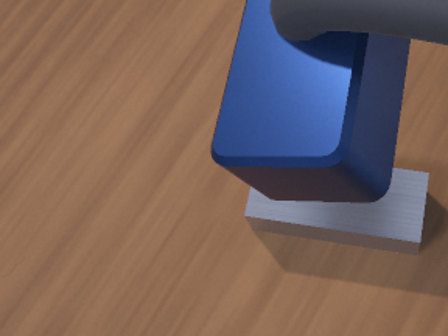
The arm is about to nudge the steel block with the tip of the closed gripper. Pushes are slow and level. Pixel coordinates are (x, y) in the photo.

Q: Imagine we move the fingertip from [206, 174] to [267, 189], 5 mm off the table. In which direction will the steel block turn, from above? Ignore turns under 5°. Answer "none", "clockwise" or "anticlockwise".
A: none
